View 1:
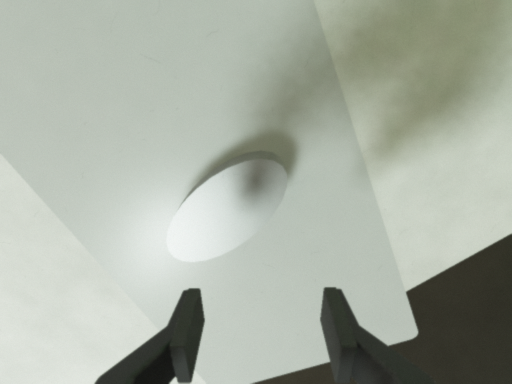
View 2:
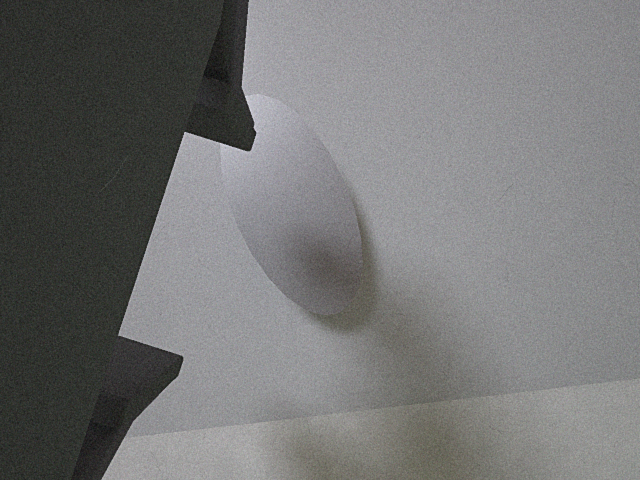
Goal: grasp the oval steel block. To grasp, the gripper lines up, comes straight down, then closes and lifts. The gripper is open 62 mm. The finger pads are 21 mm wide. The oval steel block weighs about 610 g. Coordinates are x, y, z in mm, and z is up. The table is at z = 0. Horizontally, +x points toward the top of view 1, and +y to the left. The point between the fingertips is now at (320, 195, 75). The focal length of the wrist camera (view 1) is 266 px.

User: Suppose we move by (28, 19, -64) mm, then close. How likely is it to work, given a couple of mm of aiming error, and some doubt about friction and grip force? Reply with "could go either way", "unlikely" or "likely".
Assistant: unlikely

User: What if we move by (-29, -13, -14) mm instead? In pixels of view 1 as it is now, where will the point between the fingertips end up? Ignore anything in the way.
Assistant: (282, 320)

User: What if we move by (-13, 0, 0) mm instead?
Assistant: (261, 321)

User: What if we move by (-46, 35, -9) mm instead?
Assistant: (206, 345)

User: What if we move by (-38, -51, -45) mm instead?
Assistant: (330, 294)
